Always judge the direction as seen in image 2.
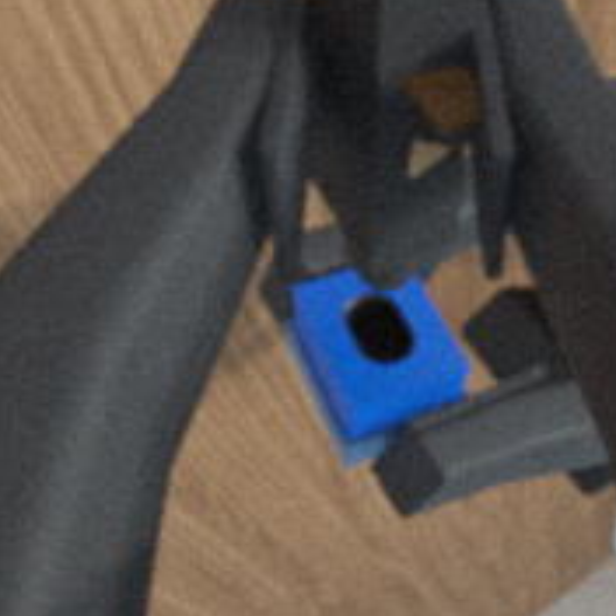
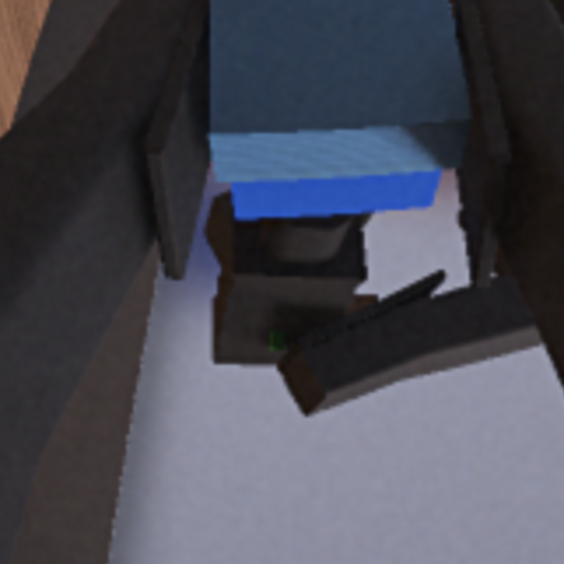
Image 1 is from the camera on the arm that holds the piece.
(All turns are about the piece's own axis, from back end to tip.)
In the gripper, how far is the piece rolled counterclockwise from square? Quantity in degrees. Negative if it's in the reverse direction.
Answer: -27

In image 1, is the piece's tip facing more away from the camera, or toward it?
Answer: away

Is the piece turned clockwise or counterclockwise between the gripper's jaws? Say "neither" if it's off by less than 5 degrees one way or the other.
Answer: clockwise
